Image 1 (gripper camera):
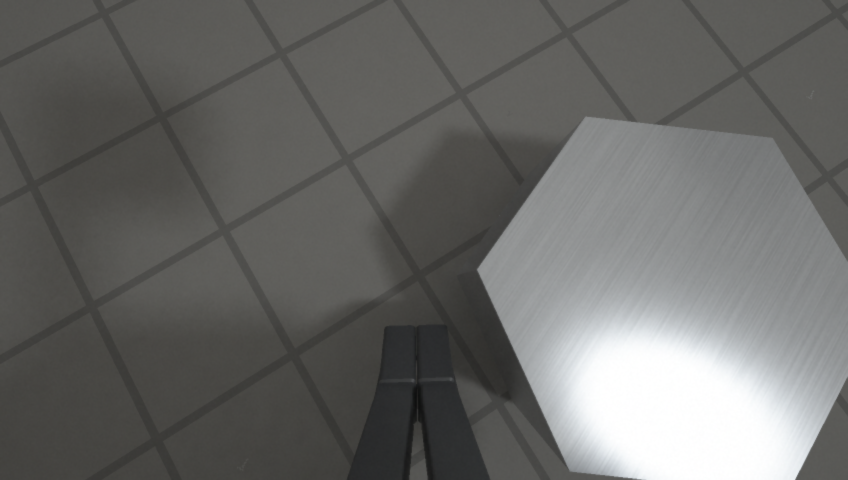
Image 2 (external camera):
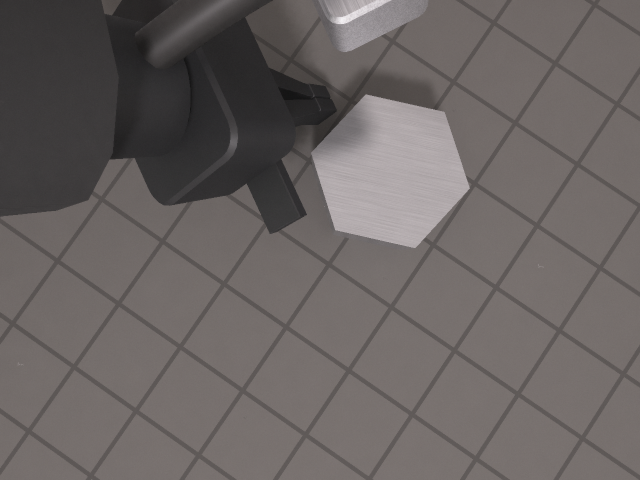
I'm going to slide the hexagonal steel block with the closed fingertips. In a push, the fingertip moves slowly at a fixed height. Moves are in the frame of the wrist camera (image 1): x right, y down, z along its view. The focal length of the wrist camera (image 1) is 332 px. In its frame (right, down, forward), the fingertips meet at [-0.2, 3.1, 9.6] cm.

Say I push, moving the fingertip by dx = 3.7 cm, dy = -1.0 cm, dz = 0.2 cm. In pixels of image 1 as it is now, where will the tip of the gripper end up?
[540, 308]

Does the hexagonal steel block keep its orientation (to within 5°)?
Yes.

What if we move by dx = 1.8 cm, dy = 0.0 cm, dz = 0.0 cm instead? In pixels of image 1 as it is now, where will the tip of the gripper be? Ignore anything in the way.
[477, 346]
